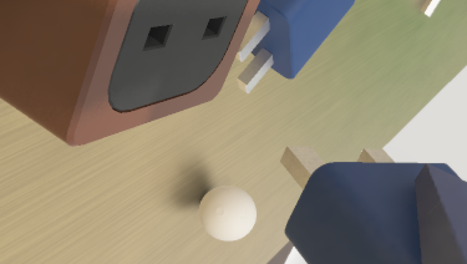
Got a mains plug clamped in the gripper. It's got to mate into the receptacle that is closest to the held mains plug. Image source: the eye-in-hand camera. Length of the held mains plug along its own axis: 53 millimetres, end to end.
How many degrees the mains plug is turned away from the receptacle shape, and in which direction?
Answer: 3° counterclockwise
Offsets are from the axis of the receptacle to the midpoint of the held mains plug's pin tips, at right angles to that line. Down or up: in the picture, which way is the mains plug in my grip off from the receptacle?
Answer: down
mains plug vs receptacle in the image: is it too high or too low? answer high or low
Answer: low
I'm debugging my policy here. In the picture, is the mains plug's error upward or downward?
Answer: Downward
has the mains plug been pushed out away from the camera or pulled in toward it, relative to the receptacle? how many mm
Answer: pushed out away from the camera, 2.2 mm
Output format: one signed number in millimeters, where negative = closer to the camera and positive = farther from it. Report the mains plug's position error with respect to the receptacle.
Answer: 2.2
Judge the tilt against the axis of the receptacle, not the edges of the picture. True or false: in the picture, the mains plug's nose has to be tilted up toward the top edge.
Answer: False
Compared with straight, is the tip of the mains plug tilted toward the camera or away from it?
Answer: The tip is tilted 27° away from the camera.
